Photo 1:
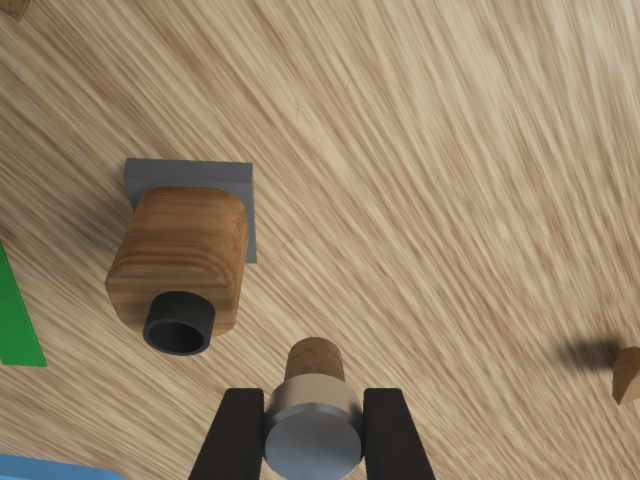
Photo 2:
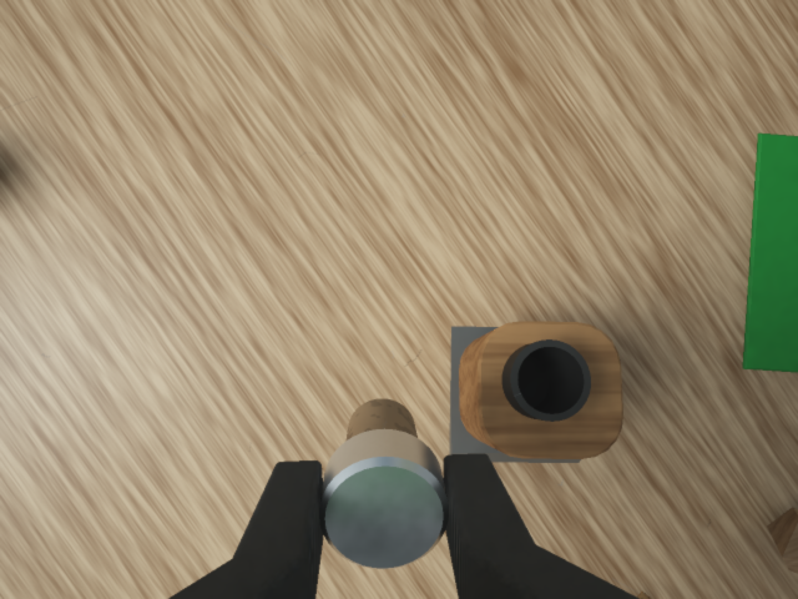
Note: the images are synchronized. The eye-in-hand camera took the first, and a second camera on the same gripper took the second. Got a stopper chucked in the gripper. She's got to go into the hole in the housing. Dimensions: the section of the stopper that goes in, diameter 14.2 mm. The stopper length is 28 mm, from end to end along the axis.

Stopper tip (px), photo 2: (381, 429)
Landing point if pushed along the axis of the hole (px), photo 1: (315, 319)
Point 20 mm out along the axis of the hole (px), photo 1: (158, 408)
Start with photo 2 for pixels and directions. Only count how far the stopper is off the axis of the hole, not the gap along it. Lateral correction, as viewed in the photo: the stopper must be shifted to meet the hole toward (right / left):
Right
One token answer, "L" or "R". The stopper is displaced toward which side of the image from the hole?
L
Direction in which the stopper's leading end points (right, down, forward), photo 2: [-0.04, -0.26, 0.96]
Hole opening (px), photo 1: (176, 338)
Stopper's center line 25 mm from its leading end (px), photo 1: (313, 437)
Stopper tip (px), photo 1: (314, 360)
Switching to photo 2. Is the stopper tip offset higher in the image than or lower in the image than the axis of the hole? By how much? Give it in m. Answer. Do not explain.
Lower, 0.0099 m
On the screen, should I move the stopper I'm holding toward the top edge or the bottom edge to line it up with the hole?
top
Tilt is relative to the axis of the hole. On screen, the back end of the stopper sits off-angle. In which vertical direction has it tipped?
Down
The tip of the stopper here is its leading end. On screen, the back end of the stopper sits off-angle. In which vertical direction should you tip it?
Up
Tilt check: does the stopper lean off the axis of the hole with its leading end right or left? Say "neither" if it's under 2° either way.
neither
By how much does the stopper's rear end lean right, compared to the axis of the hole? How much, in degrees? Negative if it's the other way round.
+1
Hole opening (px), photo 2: (550, 380)
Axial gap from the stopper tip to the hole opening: 0.0120 m
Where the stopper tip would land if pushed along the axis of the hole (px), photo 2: (381, 425)
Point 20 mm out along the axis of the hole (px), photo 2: (581, 378)
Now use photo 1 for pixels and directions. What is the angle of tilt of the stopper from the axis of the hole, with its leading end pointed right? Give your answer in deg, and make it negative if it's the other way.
+5
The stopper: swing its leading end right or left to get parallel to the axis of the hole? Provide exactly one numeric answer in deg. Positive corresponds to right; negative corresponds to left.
-5
